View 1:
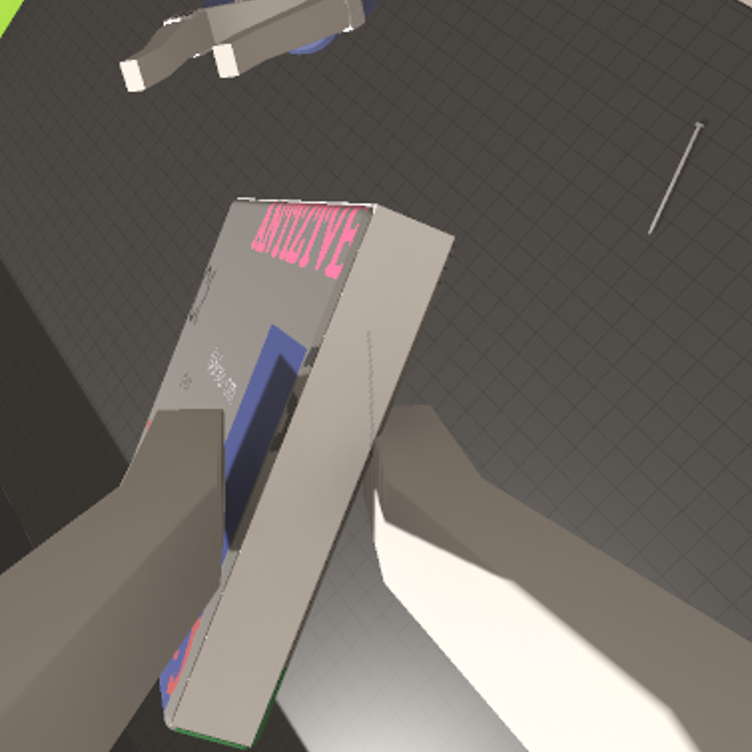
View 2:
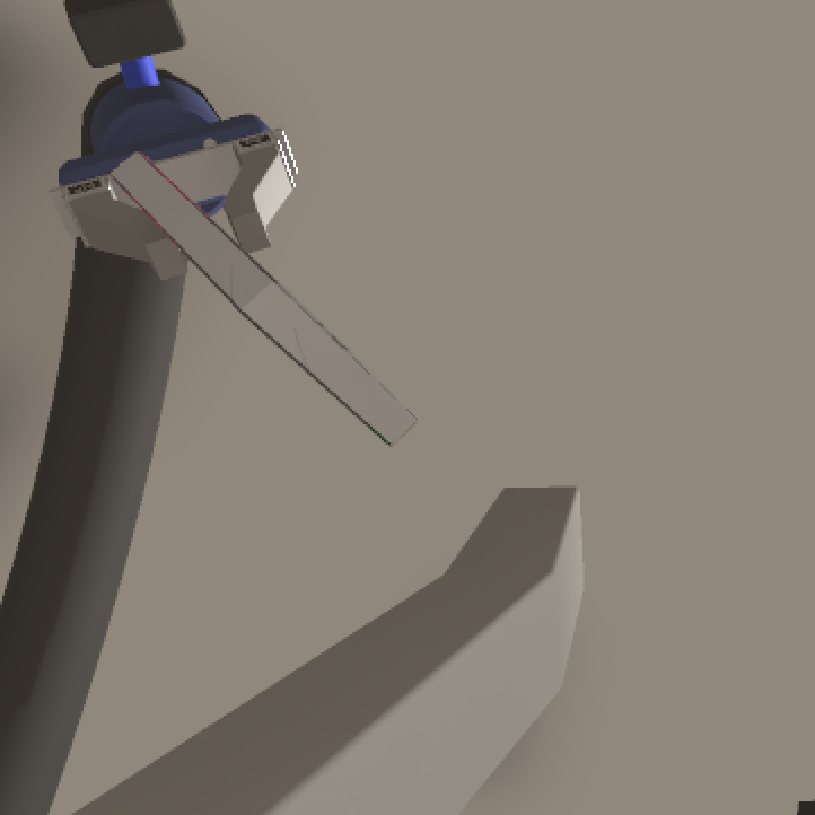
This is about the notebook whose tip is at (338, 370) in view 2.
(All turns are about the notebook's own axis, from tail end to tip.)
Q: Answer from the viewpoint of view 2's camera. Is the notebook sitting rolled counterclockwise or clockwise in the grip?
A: counterclockwise
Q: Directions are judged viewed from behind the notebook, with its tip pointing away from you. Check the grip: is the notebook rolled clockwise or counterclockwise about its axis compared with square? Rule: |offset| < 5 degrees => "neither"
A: clockwise
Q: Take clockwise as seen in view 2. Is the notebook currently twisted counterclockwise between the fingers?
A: yes
